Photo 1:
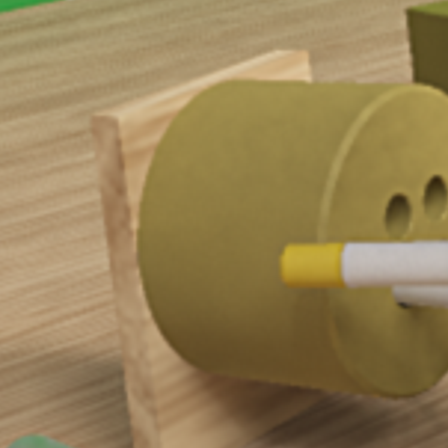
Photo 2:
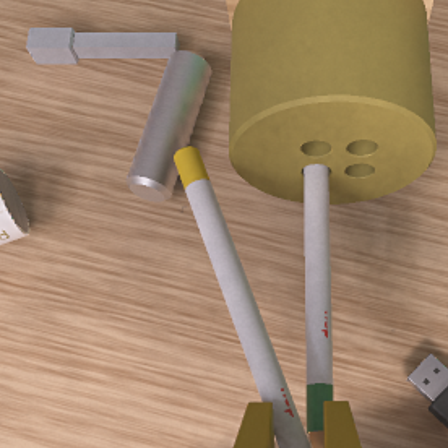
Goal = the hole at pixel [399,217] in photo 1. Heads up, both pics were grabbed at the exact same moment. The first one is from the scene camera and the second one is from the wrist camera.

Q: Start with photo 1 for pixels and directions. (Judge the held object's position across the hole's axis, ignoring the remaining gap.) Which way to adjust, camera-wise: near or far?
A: Far.
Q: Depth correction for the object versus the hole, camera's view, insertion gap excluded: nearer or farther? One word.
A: farther
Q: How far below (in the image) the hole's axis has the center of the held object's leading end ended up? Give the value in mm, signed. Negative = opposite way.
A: 11.2
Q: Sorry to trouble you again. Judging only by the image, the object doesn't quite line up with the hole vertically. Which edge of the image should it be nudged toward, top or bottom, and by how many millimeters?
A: Top, 11.2 mm
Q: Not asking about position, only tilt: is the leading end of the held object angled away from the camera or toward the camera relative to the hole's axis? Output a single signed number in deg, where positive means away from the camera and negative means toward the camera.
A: -19
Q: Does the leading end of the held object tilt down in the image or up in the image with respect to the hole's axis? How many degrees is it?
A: down, 6°
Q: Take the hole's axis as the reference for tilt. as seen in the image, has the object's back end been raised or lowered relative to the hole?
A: it's been raised.
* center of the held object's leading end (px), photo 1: (284, 266)
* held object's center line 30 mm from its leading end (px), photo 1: (442, 264)
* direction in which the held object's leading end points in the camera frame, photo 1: [-0.95, 0.05, 0.29]
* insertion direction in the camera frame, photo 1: [-0.80, 0.01, 0.61]
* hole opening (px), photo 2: (316, 149)
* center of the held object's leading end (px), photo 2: (185, 152)
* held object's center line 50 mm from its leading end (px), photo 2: (240, 301)
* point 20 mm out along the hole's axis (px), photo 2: (317, 210)
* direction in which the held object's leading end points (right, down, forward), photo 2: [-0.35, -0.90, 0.27]
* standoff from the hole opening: 1.2 mm
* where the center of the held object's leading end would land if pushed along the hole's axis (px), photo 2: (185, 148)
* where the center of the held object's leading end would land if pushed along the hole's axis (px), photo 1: (279, 265)
